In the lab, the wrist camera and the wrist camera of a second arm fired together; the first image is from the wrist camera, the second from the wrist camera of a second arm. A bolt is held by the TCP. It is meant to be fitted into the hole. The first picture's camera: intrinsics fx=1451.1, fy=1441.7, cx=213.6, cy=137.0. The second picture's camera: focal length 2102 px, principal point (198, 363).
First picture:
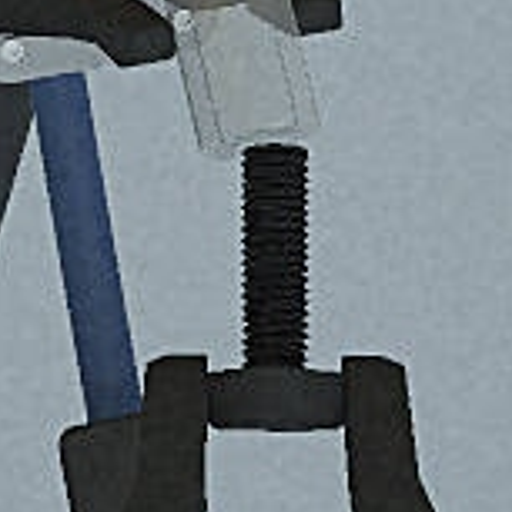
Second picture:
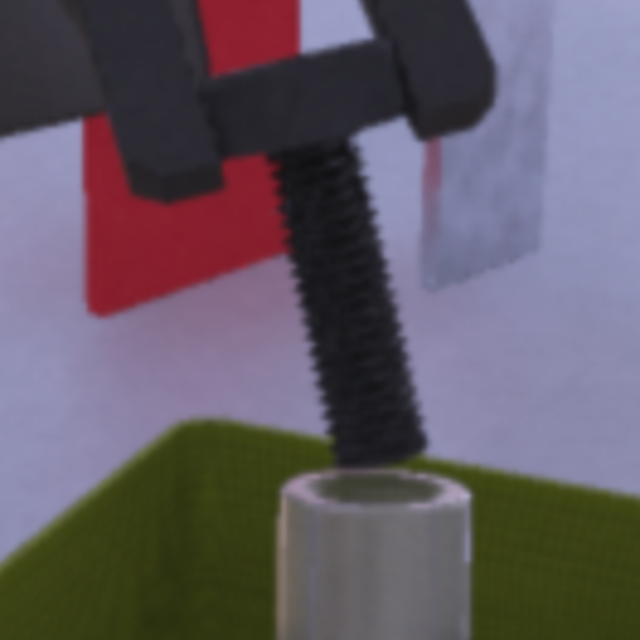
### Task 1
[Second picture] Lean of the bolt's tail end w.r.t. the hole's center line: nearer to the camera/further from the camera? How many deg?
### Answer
1° nearer
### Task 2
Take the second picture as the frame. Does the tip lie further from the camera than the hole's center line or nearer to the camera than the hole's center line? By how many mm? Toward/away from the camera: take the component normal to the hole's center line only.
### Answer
3.0 mm further
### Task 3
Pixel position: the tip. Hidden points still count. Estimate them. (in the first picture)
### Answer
(275, 150)
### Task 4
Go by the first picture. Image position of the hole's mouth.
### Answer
(262, 142)
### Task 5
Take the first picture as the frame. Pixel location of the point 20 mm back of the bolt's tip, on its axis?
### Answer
(275, 323)
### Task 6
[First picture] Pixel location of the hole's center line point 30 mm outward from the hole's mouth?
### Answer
(323, 392)
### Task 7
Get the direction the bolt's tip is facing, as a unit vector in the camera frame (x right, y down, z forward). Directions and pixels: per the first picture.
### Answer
[0.01, -0.97, 0.23]
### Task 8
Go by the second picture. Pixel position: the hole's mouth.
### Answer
(375, 488)
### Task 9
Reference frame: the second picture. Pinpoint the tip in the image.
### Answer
(381, 457)
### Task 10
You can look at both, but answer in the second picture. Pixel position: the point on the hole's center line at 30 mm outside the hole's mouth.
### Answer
(384, 96)
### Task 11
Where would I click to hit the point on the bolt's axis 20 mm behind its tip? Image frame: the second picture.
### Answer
(326, 208)
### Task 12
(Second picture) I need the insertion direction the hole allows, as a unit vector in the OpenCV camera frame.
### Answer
[-0.01, 0.99, 0.16]
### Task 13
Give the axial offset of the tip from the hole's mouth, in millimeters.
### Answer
1.9
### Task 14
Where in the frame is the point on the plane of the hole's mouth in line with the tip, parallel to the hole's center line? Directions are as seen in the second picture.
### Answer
(381, 480)
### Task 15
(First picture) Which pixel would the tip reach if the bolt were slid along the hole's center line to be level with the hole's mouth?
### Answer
(271, 135)
